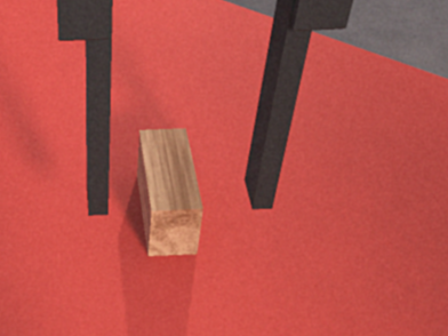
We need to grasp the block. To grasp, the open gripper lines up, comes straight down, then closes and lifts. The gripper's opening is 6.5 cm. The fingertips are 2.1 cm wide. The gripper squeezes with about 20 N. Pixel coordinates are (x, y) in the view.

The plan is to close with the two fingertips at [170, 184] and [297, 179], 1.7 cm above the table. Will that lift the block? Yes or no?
No
